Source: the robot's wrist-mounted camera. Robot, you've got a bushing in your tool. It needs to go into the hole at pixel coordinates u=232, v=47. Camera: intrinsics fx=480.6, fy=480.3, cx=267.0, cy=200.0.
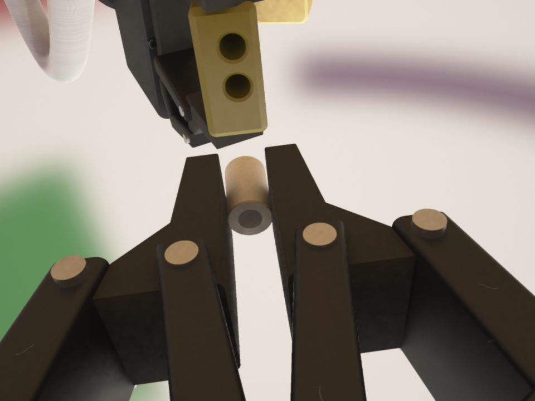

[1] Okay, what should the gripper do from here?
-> Tilt the bushing's tail end 4 degrees to the near side, pivoting on its leading end. Move the bushing 1 mm left and 6 mm to the near side. Then guide it straight in.
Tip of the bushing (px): [245, 173]
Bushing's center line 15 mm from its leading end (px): [250, 217]
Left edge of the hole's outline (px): [219, 48]
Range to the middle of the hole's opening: 16.7 cm
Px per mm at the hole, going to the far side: 3.0
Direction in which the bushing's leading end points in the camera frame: [-0.10, -0.61, 0.79]
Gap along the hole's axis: 72 mm
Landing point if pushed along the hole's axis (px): [237, 64]
